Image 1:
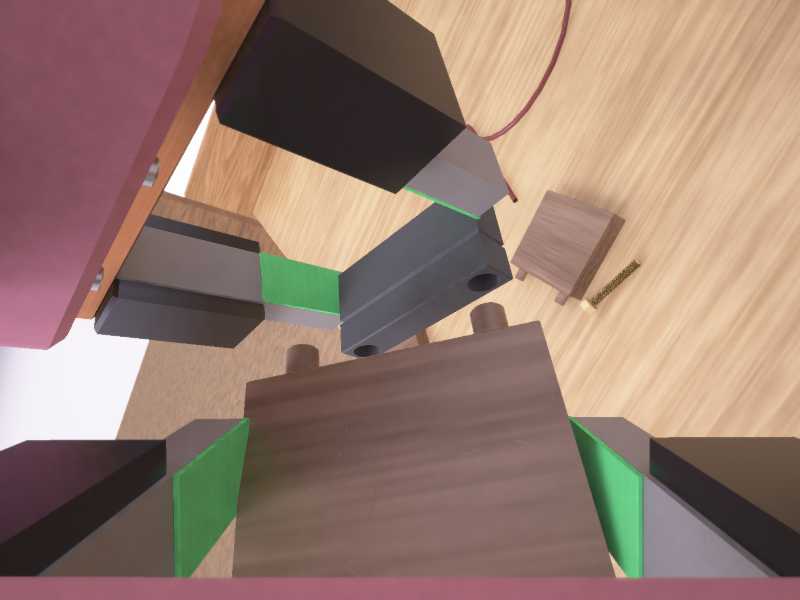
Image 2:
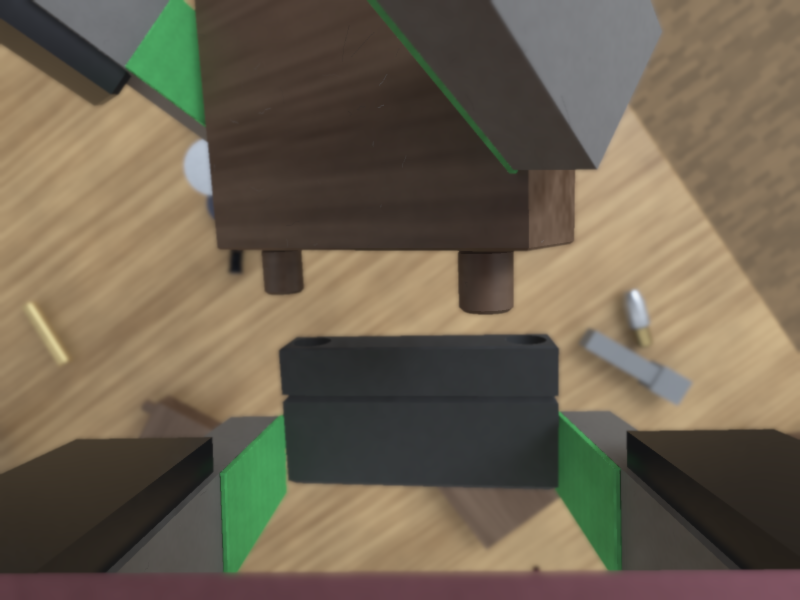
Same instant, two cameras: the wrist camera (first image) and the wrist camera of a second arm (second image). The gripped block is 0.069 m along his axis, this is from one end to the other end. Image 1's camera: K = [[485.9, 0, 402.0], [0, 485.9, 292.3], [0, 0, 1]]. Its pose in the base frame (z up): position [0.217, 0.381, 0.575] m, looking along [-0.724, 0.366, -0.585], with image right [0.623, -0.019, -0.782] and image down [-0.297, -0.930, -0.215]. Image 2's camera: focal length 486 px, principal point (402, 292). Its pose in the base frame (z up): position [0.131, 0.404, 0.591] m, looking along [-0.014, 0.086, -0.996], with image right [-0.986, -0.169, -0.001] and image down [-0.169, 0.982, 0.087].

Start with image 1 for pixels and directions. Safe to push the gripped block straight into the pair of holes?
Not yet. Turn the gripped block 31 degrees counterclockwise, as seen from its back end. Move the gripped block 7.0 mm right and 16.5 mm to the far side. Then slide it straight in.

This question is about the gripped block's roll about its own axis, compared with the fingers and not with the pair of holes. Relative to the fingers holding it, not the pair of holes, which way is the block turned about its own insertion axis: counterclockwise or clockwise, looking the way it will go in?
Counterclockwise

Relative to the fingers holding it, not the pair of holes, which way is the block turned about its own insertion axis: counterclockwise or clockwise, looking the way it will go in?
Counterclockwise
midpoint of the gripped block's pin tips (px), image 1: (391, 330)
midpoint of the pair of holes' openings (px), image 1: (419, 320)
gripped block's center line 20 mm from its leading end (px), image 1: (401, 418)
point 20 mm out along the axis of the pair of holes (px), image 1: (430, 392)
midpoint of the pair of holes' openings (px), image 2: (416, 340)
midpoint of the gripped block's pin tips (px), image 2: (368, 300)
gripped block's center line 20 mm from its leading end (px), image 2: (362, 173)
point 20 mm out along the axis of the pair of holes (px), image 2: (412, 238)
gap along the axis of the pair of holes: 10.9 mm
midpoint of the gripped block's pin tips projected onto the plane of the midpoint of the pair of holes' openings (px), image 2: (372, 365)
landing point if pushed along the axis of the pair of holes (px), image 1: (387, 289)
